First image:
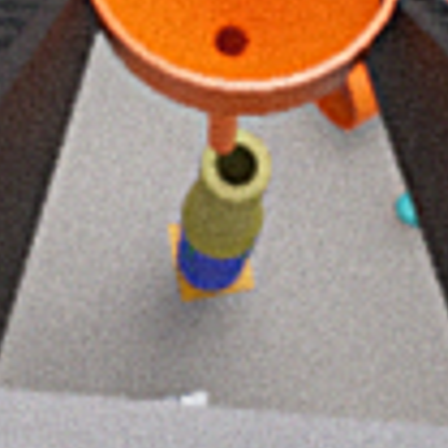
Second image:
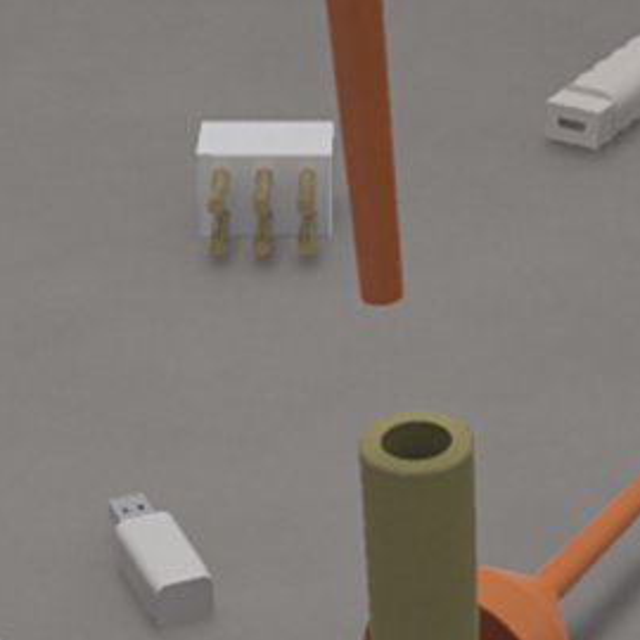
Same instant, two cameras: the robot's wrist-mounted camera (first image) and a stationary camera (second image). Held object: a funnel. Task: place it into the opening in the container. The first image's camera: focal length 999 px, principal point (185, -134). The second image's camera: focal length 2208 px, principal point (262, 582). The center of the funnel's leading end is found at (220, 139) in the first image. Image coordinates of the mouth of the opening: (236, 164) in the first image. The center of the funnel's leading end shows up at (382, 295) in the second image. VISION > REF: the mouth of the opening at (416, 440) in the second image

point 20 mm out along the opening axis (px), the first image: (243, 139)
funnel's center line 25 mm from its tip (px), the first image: (225, 95)
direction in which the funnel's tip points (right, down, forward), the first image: [0.00, 0.54, 0.84]
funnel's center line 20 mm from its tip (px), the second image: (368, 153)
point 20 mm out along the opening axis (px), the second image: (410, 313)
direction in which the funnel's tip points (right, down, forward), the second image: [0.11, 0.80, 0.59]
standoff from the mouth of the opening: 25 mm
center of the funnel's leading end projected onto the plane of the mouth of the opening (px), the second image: (390, 456)
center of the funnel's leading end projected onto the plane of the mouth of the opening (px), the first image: (214, 171)

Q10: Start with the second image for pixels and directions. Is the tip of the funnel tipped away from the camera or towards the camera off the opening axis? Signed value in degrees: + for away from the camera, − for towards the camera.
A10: -1

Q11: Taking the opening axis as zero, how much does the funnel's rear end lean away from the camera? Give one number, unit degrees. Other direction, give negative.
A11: 1

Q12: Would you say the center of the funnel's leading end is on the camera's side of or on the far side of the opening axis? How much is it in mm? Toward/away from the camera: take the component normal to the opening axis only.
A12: 4 mm to the camera's side

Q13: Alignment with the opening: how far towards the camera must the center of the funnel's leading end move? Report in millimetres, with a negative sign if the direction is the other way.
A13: -4

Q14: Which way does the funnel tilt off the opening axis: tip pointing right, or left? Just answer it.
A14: right

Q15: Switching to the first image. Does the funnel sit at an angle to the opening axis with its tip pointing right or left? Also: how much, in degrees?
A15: 1° right

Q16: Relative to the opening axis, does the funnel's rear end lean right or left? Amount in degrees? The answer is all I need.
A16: 1° left
